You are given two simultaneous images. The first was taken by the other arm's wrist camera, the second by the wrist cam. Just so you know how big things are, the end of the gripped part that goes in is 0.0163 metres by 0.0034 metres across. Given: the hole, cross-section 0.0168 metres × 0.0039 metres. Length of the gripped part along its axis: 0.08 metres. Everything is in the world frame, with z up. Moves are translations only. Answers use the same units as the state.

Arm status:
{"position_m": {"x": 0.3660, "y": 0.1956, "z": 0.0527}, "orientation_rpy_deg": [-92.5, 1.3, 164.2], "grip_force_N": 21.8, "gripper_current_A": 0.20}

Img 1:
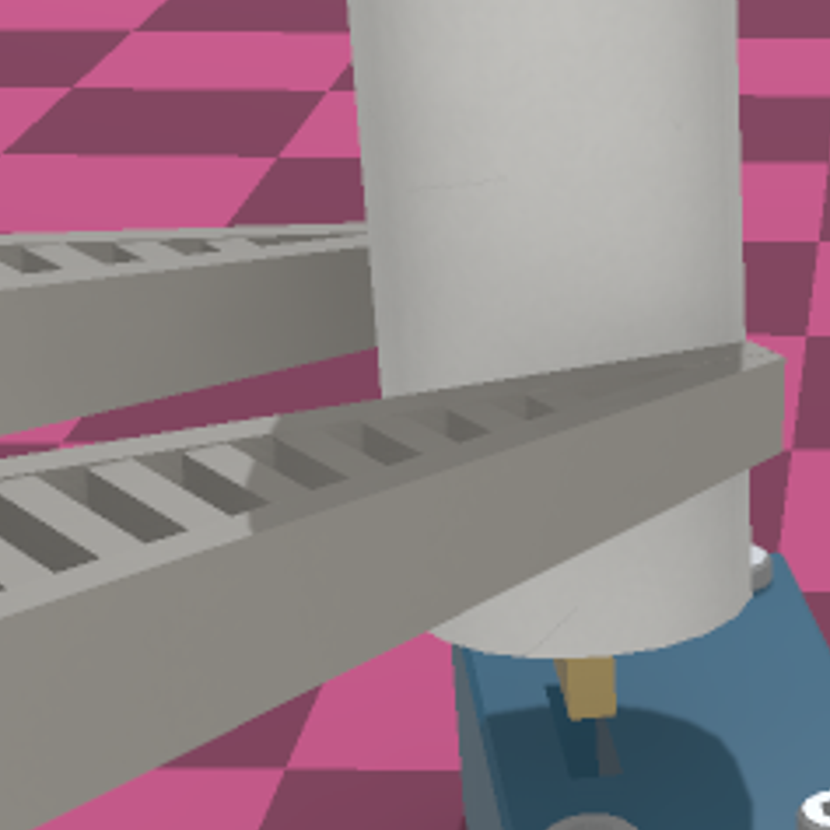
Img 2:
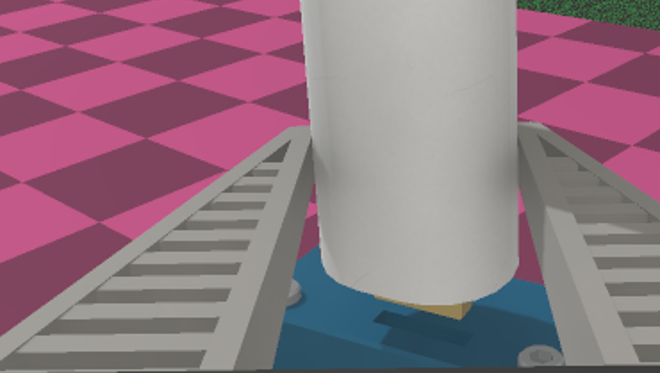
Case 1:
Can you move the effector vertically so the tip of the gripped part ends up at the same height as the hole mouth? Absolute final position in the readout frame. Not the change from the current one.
{"x": 0.3660, "y": 0.1956, "z": 0.0482}
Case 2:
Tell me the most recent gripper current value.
0.20 A
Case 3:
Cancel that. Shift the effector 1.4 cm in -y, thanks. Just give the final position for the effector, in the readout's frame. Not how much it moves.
{"x": 0.3660, "y": 0.1816, "z": 0.0527}
